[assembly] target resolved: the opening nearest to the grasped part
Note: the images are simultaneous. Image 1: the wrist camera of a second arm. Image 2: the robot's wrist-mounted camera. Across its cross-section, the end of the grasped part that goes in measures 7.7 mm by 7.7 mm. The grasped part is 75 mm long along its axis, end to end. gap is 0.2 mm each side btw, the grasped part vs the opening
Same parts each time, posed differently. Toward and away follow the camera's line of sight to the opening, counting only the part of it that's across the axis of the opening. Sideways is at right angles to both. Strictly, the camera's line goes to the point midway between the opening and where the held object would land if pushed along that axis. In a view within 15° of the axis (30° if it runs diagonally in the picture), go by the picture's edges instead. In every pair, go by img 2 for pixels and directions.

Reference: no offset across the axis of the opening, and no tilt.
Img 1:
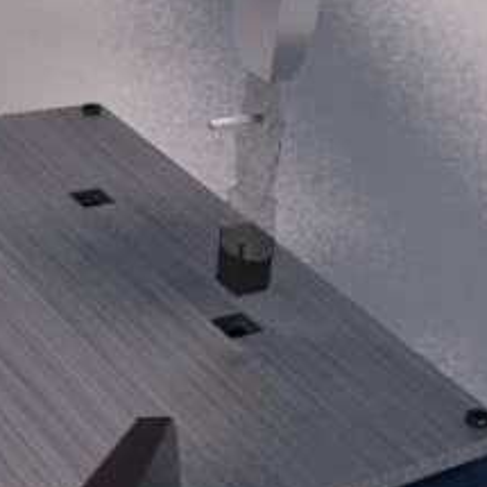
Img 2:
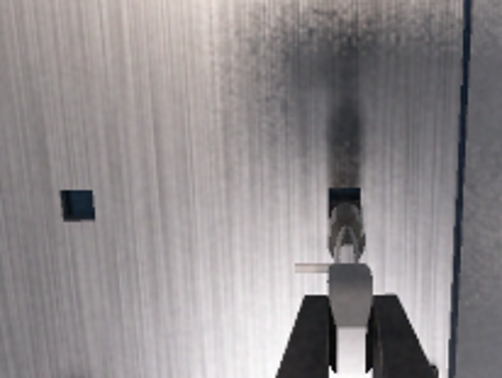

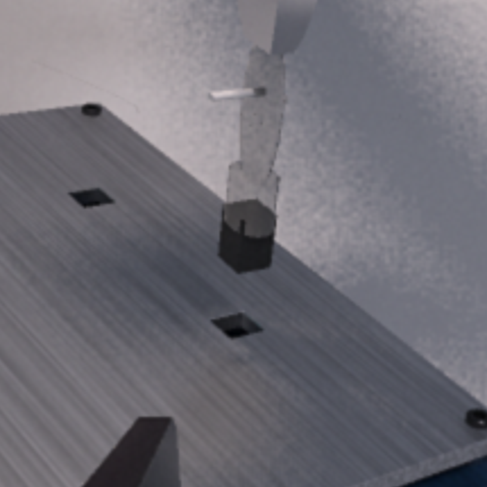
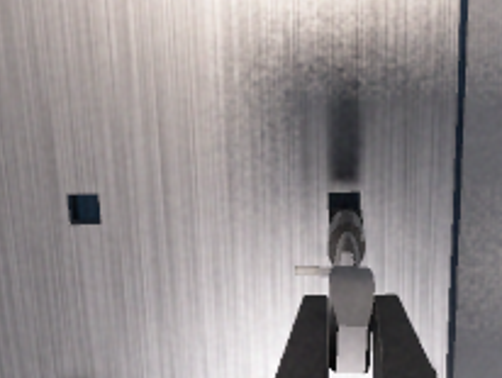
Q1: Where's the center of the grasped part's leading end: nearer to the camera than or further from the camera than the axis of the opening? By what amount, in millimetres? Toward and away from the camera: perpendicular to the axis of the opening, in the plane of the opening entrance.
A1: 0 mm
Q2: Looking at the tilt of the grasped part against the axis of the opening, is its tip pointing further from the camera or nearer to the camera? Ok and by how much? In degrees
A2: 0°
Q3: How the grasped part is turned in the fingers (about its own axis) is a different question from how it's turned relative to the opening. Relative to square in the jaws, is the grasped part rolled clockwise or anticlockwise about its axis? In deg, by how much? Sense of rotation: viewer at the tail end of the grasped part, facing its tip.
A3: Clockwise, 3°
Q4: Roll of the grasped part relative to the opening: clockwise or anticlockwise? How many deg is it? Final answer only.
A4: Clockwise, 3°
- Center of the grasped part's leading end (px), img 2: (345, 223)
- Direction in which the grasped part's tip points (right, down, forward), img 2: [0.00, -0.33, 0.94]

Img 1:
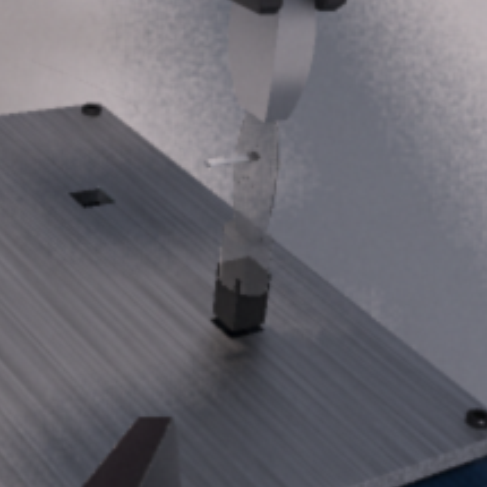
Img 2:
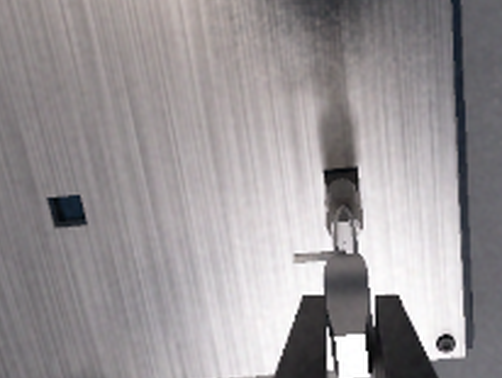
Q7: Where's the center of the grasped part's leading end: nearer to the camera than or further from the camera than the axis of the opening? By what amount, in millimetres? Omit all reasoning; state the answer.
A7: 0 mm
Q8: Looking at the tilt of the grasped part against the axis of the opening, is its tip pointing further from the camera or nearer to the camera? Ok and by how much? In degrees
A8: 0°
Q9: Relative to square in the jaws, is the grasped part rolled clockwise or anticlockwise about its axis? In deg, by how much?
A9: Anticlockwise, 6°
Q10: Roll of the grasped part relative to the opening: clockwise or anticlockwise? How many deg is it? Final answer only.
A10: 0°
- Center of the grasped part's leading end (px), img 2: (342, 187)
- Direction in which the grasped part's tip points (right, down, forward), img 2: [-0.01, -0.46, 0.89]

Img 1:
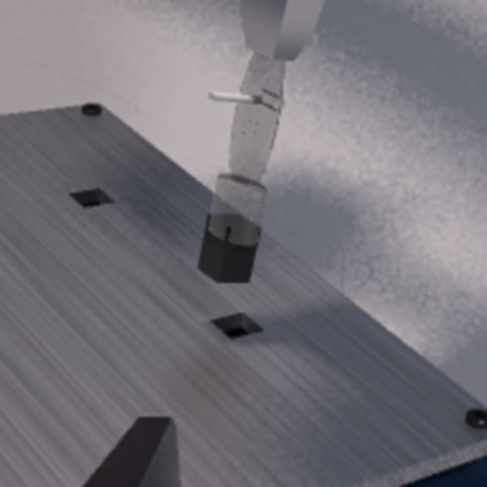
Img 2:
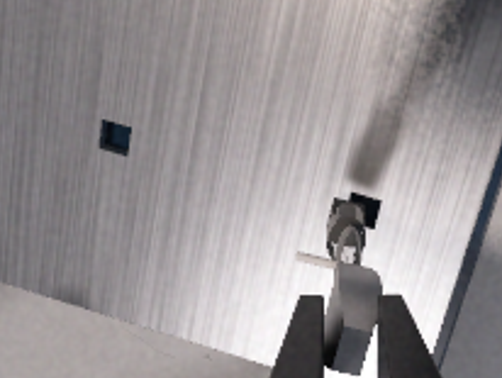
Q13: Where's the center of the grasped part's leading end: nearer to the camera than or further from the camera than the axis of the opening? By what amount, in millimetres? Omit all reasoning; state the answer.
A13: Nearer, 1 mm
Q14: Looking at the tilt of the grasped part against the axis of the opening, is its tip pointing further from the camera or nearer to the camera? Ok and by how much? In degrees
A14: Further, 7°
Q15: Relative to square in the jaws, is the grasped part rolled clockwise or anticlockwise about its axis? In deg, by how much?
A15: Clockwise, 15°
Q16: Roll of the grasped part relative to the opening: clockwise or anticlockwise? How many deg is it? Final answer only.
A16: Clockwise, 1°
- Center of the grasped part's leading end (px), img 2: (345, 214)
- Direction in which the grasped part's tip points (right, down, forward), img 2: [0.00, -0.36, 0.93]

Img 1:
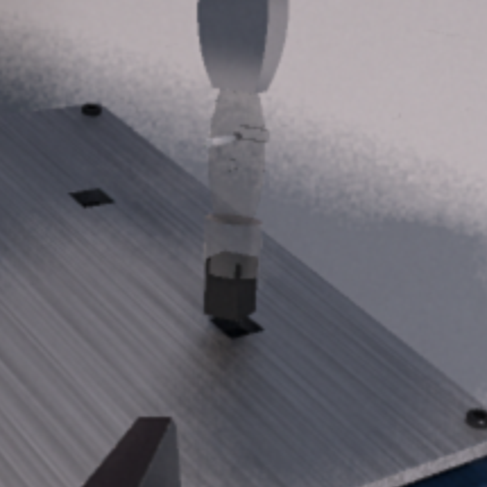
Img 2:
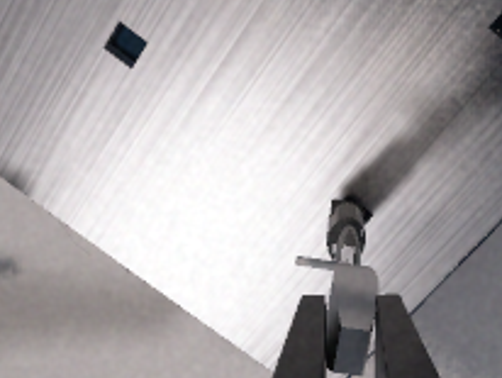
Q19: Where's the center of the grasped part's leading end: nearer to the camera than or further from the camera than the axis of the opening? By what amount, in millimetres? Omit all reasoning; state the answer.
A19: Nearer, 1 mm
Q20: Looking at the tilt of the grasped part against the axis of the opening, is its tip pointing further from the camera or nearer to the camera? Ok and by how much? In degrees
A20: Further, 11°
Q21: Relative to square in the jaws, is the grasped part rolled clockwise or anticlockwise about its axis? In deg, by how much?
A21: Clockwise, 10°
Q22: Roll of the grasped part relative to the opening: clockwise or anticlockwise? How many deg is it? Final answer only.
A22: Anticlockwise, 27°
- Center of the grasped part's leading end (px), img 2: (345, 214)
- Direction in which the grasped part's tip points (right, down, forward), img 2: [0.00, -0.36, 0.93]
